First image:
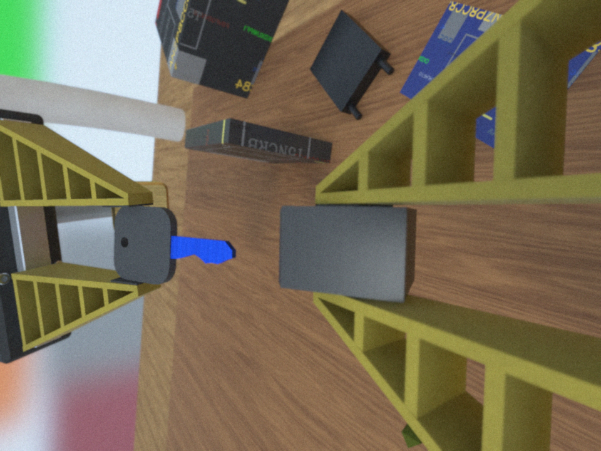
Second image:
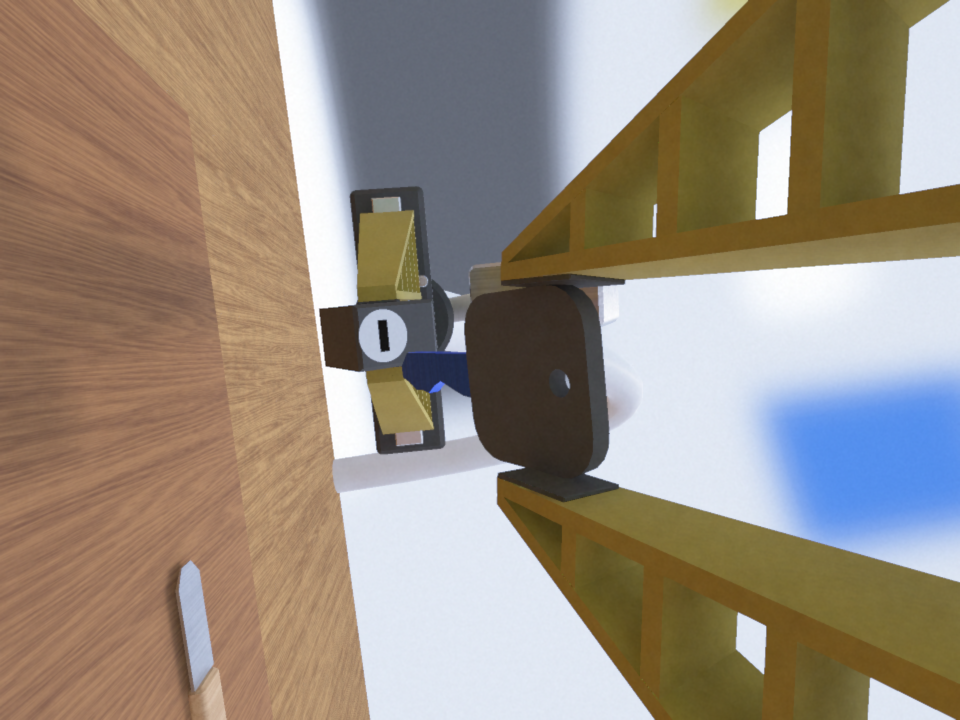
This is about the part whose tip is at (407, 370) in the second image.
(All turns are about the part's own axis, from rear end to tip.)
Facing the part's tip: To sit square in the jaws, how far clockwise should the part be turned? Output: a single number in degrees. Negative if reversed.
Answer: -7
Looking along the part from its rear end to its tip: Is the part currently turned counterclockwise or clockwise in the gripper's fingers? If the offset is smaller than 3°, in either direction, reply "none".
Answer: counterclockwise
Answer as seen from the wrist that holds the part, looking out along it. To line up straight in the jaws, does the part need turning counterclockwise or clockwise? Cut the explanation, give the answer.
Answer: clockwise
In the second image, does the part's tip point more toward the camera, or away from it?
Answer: away
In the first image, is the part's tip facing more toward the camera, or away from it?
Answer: toward
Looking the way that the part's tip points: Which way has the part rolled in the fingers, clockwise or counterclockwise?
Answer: counterclockwise
